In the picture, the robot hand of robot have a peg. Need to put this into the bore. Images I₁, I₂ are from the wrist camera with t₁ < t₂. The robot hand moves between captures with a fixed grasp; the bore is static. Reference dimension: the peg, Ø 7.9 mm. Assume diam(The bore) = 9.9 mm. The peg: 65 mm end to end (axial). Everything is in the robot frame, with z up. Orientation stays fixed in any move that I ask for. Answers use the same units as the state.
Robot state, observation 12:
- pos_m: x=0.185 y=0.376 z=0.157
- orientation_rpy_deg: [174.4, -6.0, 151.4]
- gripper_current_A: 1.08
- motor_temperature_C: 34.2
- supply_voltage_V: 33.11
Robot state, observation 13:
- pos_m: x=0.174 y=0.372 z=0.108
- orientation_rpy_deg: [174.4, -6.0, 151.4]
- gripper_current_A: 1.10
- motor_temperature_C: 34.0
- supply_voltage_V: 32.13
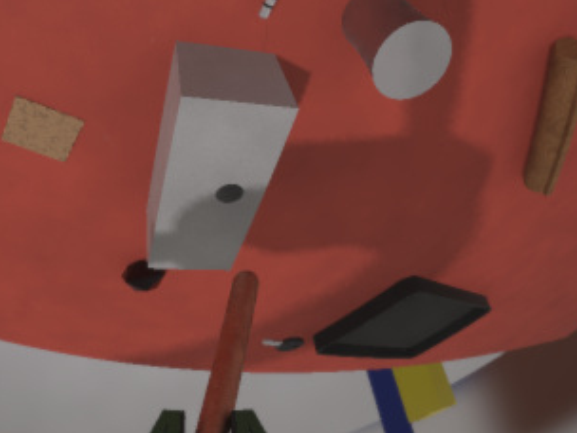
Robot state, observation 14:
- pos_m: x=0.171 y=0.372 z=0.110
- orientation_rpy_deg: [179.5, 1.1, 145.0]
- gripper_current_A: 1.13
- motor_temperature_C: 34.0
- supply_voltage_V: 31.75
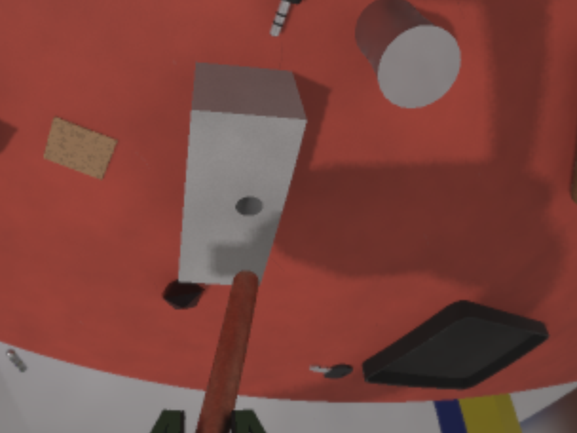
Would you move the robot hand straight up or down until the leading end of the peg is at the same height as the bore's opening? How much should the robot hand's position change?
x=0.000 y=0.000 z=-0.032

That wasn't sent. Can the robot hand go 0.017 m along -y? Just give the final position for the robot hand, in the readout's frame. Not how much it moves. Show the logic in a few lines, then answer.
Now at x=0.171 y=0.372 z=0.110
Move by x=0.000 y=-0.017 z=0.000
x: 0.171 + 0.000 = 0.171
y: 0.372 - 0.017 = 0.355
z: 0.110 + 0.000 = 0.110
Answer: x=0.171 y=0.355 z=0.110

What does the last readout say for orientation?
[179.5, 1.1, 145.0]

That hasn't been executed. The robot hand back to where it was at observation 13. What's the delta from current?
x=0.003 y=0.000 z=-0.002
